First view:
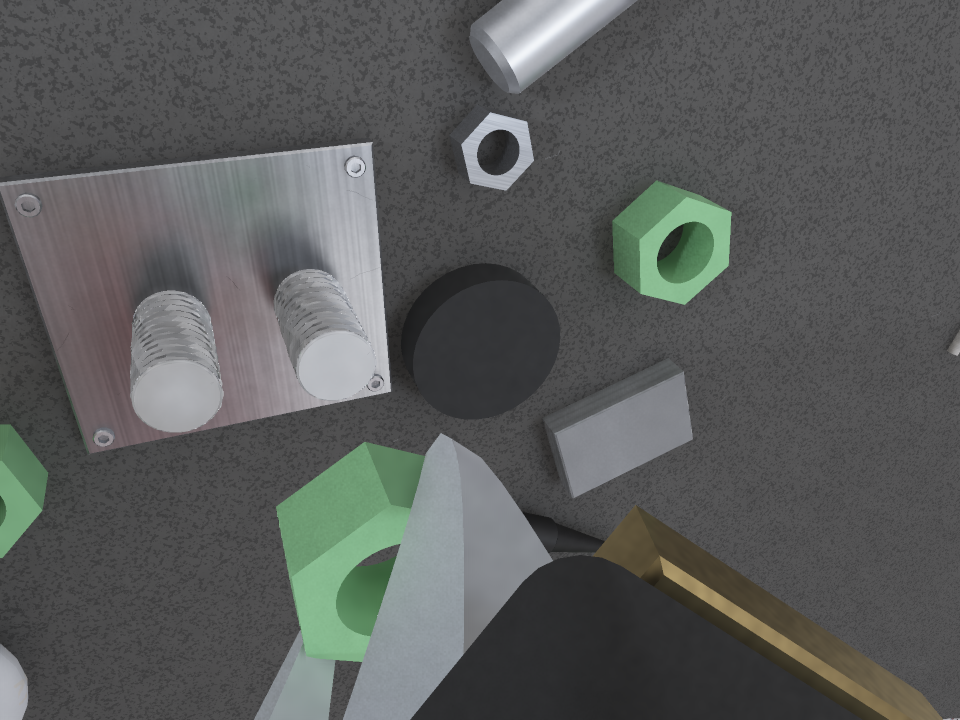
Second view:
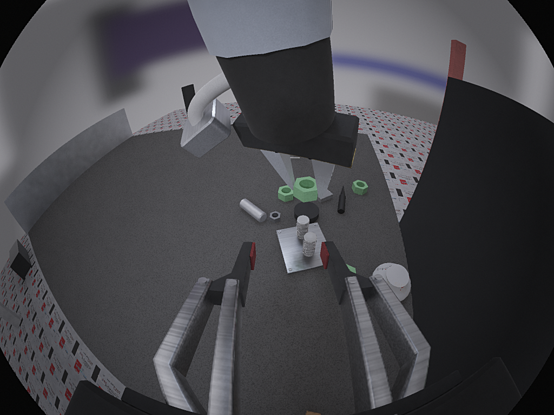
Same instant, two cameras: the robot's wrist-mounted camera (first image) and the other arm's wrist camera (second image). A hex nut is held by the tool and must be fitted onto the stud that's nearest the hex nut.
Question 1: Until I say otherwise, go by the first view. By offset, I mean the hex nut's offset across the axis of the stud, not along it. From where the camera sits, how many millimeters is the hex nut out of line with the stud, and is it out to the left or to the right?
4.8 mm, to the left
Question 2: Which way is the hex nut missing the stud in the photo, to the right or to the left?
It's missing it to the left.
